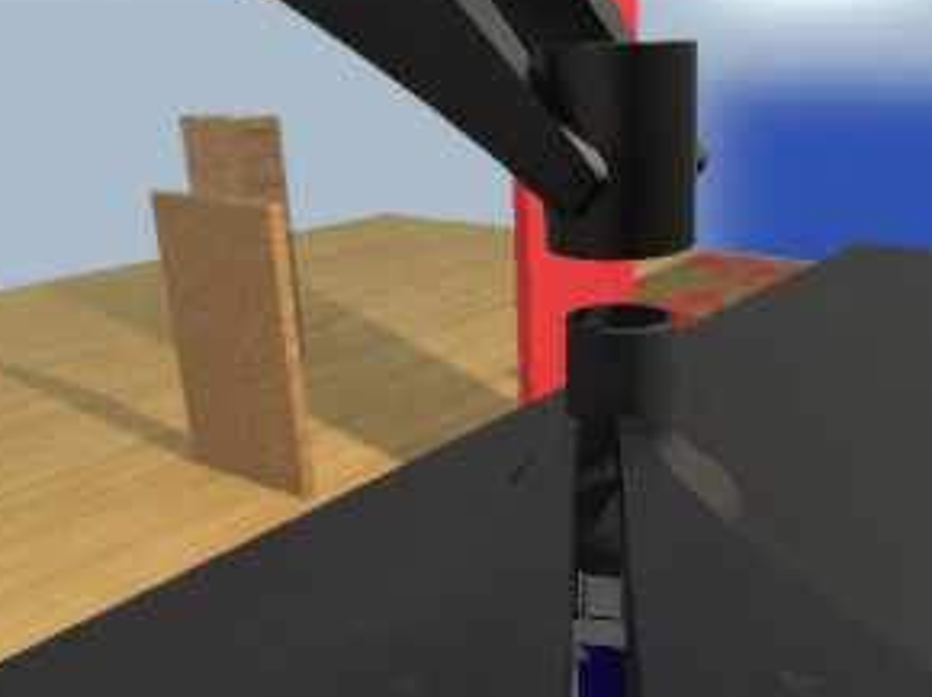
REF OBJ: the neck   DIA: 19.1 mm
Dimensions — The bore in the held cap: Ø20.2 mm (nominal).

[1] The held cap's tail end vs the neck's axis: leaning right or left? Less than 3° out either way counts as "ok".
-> ok
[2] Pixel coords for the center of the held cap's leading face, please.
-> (620, 244)
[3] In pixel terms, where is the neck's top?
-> (621, 315)
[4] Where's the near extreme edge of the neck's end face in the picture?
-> (621, 331)
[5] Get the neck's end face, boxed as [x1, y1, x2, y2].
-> [565, 302, 678, 331]
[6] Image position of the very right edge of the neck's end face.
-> (678, 316)
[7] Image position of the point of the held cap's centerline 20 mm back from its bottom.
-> (617, 116)
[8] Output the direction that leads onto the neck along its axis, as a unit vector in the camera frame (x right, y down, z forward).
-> [0.01, 0.93, 0.36]
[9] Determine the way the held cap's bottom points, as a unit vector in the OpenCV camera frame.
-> [0.04, 0.93, 0.38]
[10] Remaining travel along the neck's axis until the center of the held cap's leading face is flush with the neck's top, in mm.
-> 12.0 mm
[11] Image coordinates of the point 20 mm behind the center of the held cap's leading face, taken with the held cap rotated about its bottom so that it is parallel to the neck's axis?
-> (621, 116)
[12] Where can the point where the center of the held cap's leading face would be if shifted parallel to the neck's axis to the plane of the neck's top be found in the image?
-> (619, 316)
